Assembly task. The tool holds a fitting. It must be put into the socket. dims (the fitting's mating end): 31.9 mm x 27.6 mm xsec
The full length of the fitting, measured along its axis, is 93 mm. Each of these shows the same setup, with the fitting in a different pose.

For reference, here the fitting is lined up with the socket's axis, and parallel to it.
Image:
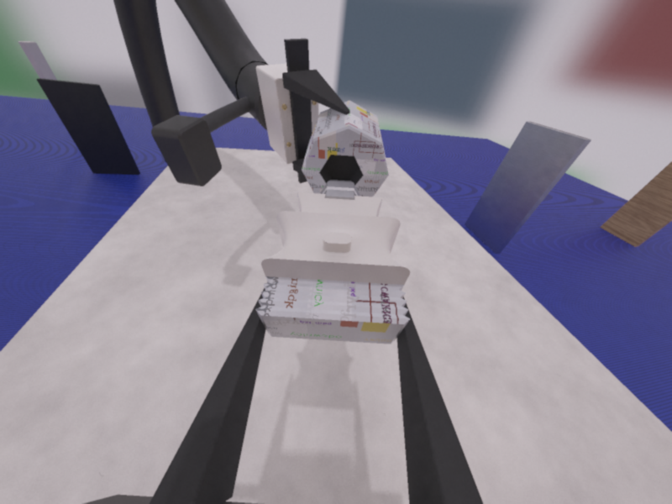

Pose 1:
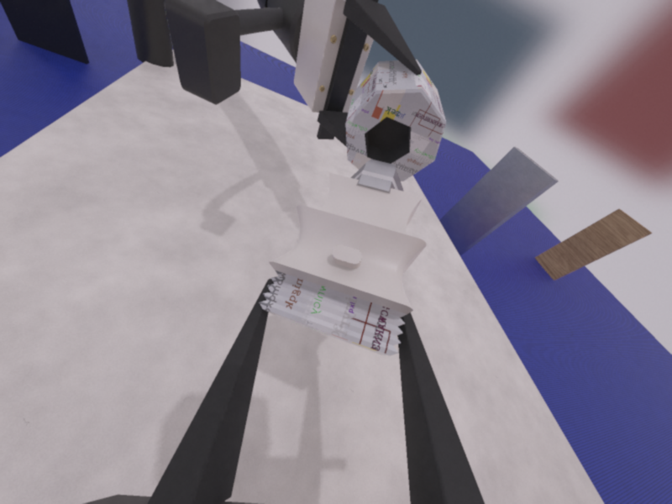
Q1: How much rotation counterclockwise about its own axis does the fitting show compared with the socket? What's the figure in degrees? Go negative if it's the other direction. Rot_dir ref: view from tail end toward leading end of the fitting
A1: 16.2

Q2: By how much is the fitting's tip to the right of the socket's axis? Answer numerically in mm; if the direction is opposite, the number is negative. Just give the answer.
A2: -4.2

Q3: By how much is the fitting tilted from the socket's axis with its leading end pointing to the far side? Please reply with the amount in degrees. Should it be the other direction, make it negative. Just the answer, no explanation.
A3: -9.2

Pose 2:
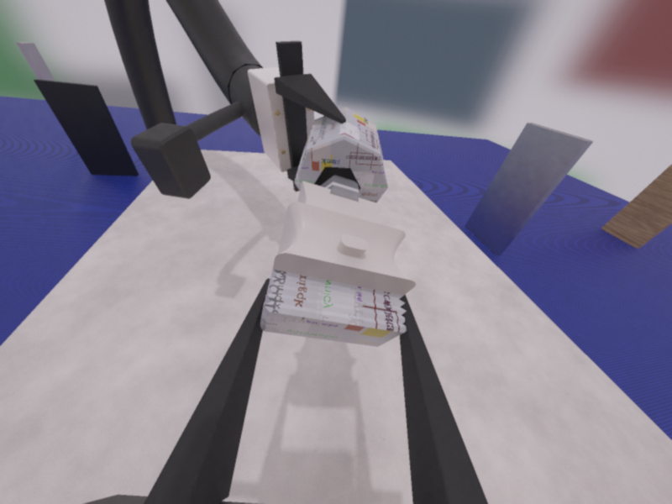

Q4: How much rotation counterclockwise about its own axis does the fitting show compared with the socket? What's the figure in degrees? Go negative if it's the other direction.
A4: -16.3

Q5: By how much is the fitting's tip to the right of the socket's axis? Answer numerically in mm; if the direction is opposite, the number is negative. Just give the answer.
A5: 1.4

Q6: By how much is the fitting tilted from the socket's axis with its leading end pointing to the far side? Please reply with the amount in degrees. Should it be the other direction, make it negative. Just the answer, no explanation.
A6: -2.3

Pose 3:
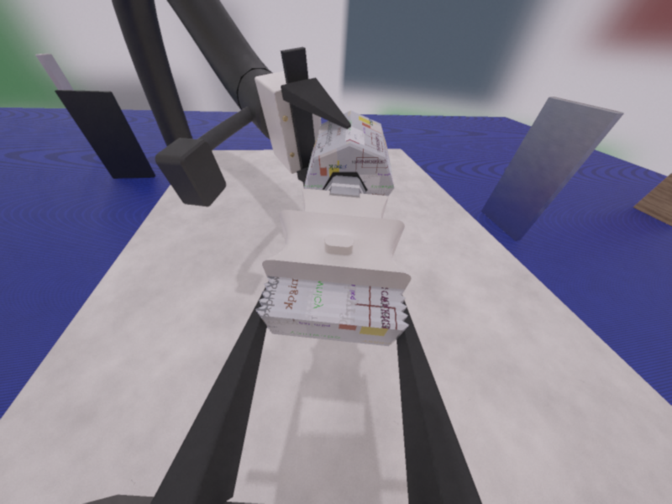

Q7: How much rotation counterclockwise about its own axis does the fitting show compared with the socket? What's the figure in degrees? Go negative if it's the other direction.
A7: -3.7

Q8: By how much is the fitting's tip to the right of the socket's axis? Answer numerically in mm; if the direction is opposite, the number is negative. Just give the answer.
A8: 0.5

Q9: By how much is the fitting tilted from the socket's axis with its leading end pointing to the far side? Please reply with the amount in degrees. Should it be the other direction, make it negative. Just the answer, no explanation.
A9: -0.5

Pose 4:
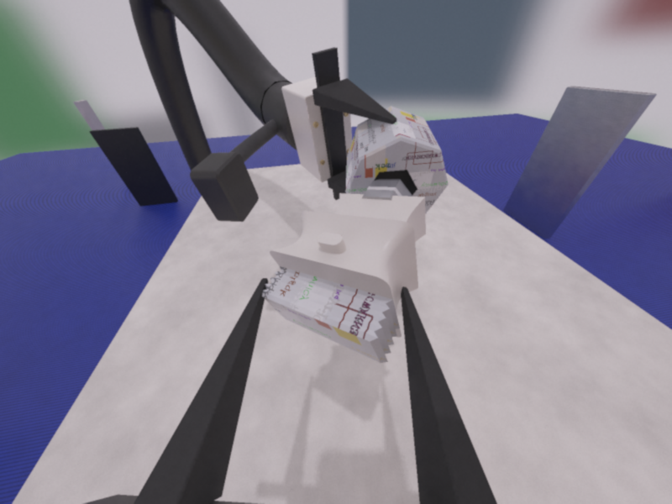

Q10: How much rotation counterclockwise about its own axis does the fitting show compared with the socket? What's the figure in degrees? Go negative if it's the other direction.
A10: 11.1

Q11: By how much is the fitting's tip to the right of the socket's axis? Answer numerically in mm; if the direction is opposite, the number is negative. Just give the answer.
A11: -0.3
